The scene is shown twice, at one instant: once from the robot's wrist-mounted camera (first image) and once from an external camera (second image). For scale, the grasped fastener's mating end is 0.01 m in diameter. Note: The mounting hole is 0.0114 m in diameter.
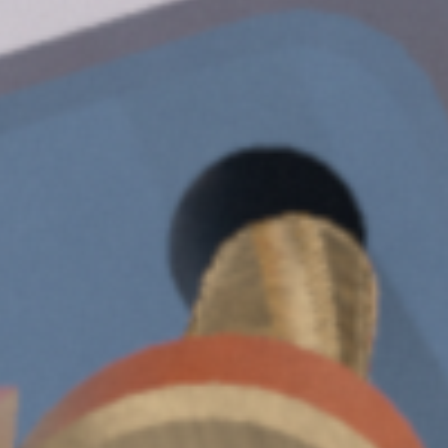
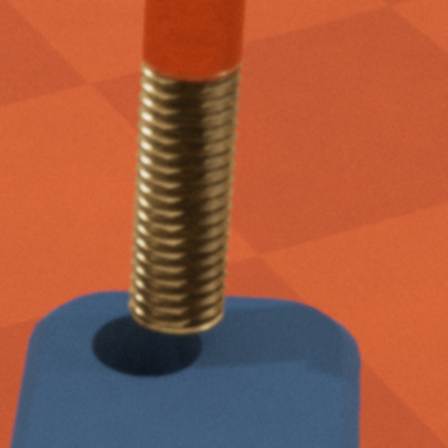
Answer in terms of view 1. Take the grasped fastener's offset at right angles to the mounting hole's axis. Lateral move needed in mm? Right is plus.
-2 mm

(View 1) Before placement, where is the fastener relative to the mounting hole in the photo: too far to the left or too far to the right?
It's too far to the right.

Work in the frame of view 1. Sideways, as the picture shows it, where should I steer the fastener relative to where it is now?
Further left

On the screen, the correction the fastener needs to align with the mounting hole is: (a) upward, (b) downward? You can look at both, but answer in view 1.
(a) upward

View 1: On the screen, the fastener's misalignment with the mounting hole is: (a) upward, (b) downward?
(b) downward

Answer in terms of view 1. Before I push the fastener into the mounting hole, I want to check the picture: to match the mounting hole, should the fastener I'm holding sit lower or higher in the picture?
higher

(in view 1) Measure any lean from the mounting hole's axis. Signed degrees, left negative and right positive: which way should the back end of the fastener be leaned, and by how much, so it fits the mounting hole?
-4°

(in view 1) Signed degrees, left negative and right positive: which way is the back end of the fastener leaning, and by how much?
+4°

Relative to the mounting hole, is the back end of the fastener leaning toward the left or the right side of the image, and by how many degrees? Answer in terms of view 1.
Toward the right side, 4 degrees
